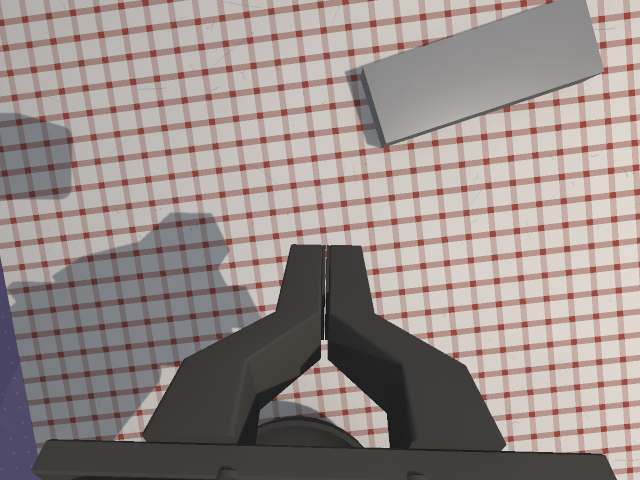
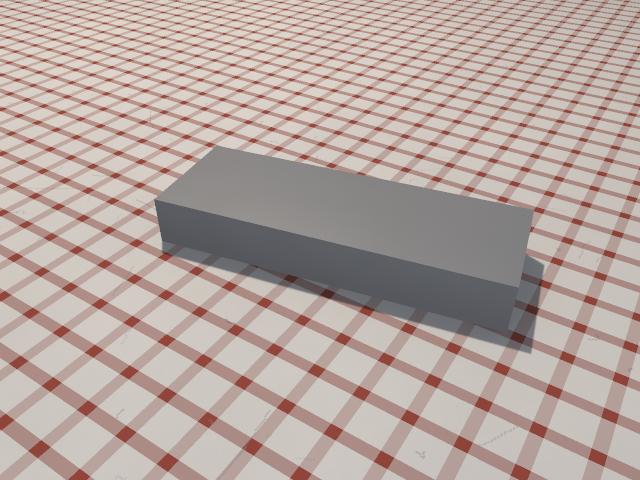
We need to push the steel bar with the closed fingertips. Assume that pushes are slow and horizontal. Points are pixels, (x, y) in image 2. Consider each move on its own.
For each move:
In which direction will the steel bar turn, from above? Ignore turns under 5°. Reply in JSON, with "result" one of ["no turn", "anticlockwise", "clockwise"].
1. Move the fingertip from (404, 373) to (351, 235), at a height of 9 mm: {"result": "anticlockwise"}
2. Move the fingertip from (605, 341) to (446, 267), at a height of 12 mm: {"result": "no turn"}
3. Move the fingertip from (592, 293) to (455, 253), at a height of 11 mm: {"result": "no turn"}
